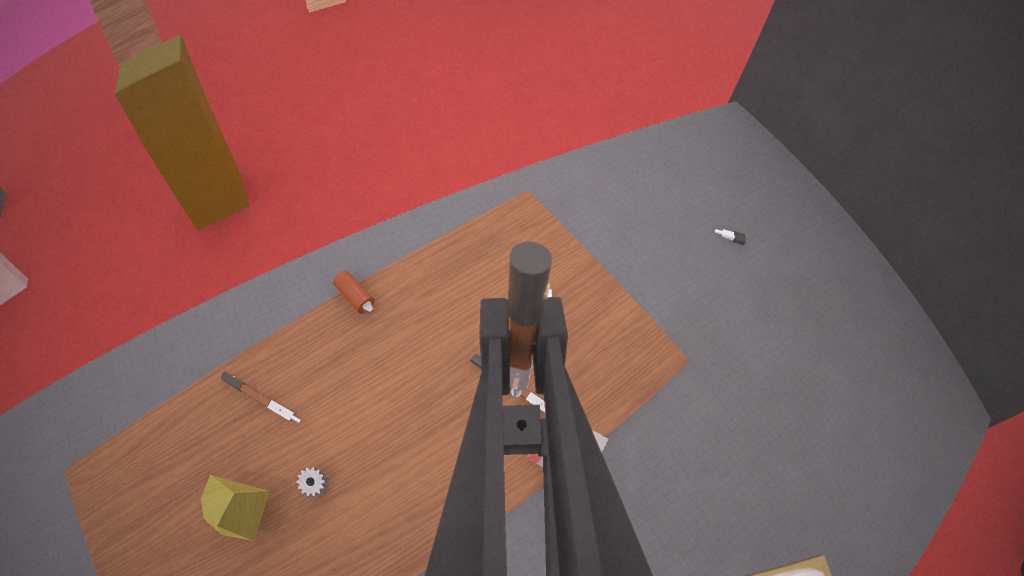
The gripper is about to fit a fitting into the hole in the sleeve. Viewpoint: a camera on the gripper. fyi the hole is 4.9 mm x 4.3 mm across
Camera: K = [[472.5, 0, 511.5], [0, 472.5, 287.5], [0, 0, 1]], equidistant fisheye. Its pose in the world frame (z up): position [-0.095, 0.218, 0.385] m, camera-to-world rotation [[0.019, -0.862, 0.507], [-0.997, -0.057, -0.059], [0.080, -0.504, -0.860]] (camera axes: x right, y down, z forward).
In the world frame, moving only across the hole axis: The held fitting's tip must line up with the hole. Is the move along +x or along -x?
-x
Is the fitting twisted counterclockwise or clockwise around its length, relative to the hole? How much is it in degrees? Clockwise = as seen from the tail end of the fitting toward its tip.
clockwise, 16 degrees
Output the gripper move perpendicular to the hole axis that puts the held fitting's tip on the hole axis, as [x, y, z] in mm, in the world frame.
[-7.0, -2.8, 0.2]
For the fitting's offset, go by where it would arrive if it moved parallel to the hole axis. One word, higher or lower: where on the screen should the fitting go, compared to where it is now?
lower
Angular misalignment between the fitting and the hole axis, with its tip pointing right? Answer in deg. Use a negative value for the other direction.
-1
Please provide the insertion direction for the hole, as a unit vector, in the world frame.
[0.00, -0.07, -1.00]
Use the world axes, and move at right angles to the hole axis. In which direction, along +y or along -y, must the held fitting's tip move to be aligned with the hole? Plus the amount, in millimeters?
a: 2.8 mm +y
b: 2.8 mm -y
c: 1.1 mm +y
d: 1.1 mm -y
b
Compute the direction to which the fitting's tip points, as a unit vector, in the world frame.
[0.02, -0.06, -1.00]
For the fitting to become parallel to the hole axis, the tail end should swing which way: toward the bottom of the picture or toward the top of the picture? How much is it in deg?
up, 1 degree
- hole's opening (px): (521, 424)
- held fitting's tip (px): (516, 392)
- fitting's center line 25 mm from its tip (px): (518, 370)
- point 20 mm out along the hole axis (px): (523, 412)
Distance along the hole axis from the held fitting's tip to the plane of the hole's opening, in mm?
Can't tell exactly when looking along the axis: about 5 to 25 mm. A look from the side would settle it.
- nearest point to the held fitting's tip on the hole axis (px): (523, 410)
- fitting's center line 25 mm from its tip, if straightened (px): (517, 369)
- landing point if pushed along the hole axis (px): (515, 408)
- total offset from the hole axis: 7.5 mm
